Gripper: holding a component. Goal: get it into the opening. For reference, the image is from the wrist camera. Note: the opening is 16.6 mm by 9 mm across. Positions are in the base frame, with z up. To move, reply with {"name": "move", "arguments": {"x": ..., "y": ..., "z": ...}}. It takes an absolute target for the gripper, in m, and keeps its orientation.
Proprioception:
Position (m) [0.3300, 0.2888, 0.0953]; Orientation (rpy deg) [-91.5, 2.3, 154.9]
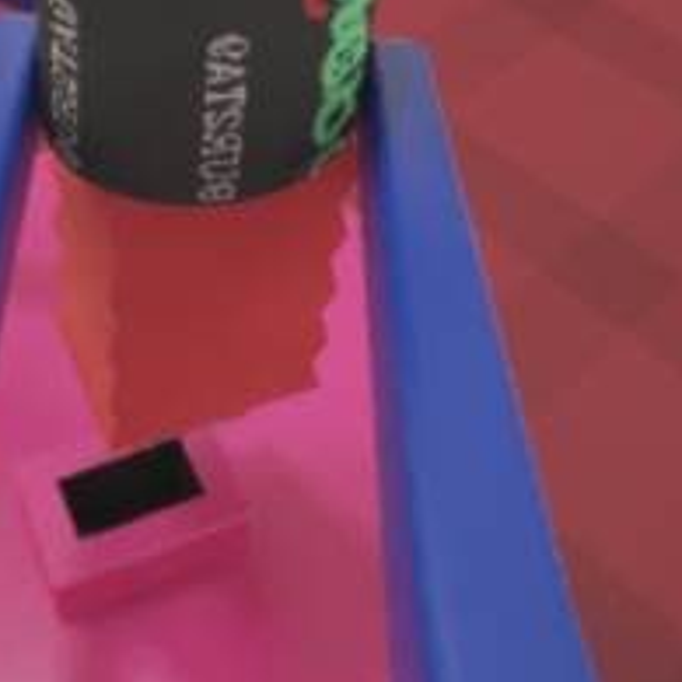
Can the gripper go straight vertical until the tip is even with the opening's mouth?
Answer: {"name": "move", "arguments": {"x": 0.3300, "y": 0.2888, "z": 0.0833}}
